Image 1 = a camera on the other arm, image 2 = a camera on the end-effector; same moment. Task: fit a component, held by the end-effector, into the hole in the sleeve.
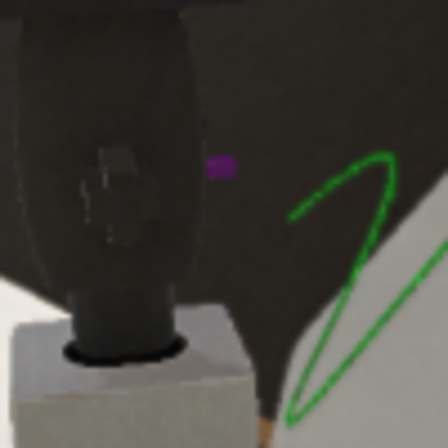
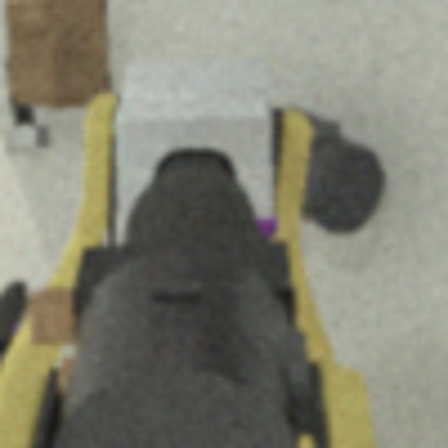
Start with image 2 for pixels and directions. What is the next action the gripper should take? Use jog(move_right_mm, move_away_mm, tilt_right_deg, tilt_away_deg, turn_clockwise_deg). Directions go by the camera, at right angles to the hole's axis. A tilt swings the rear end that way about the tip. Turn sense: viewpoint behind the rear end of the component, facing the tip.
jog(0.0, 0.4, 0, 0, 0)
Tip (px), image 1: (124, 343)
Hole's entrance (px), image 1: (125, 347)
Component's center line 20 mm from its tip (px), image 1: (110, 136)
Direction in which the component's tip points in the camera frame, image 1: [0.06, 0.97, 0.23]
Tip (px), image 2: (195, 174)
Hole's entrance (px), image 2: (195, 176)
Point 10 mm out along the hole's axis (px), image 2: (193, 208)
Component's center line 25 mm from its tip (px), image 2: (189, 260)
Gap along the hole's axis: 0 mm
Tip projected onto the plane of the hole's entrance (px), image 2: (195, 173)
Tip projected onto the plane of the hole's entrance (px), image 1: (125, 345)
